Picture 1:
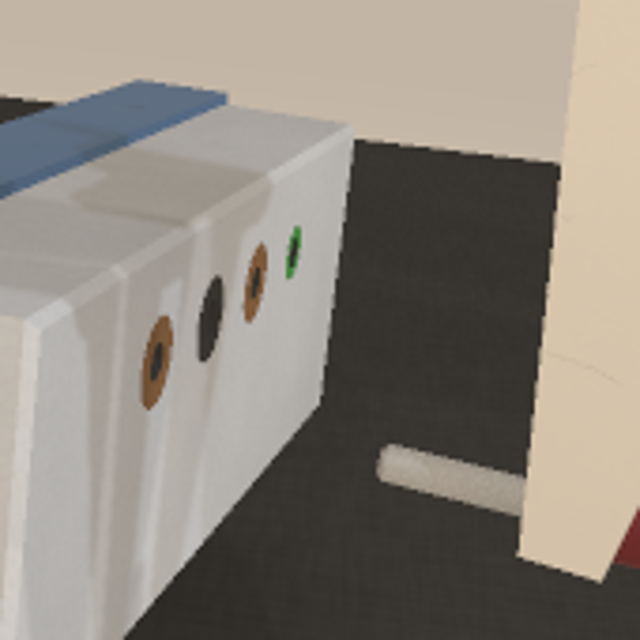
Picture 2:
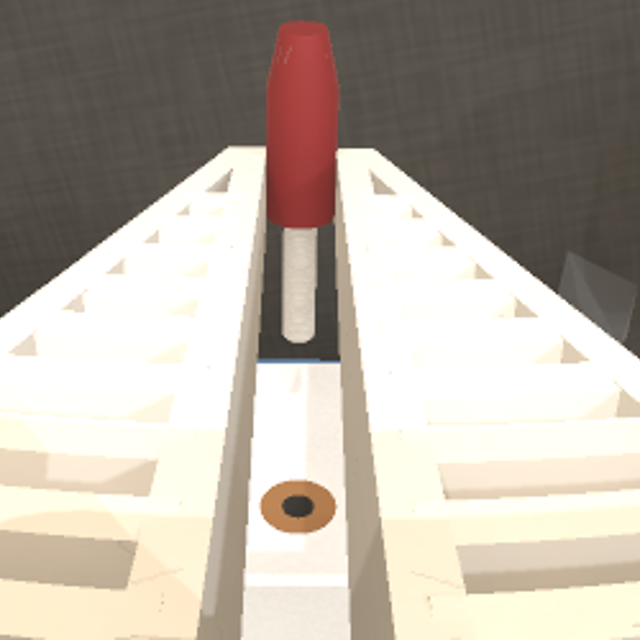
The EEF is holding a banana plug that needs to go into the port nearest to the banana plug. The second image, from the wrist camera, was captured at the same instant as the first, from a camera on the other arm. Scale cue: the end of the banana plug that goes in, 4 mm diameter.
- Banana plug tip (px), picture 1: [380, 460]
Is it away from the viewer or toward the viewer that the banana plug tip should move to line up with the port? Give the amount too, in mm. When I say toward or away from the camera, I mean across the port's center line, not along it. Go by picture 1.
2.2 mm toward
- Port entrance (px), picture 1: [156, 362]
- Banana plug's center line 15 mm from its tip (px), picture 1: [520, 496]
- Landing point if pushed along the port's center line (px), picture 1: [151, 416]
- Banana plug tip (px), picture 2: [298, 336]
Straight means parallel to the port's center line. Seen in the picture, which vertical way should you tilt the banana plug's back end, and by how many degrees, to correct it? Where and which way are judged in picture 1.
Up, 3.2°
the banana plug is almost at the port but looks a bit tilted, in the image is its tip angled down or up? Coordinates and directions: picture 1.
its tip is angled up.
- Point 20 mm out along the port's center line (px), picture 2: [299, 399]
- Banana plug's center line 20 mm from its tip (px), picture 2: [300, 197]
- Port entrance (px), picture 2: [298, 506]
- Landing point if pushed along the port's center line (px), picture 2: [296, 475]
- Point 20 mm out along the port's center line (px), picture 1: [337, 396]
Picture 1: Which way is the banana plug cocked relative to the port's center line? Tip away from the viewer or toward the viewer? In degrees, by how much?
1.0° toward
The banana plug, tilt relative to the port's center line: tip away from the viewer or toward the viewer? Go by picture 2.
Toward
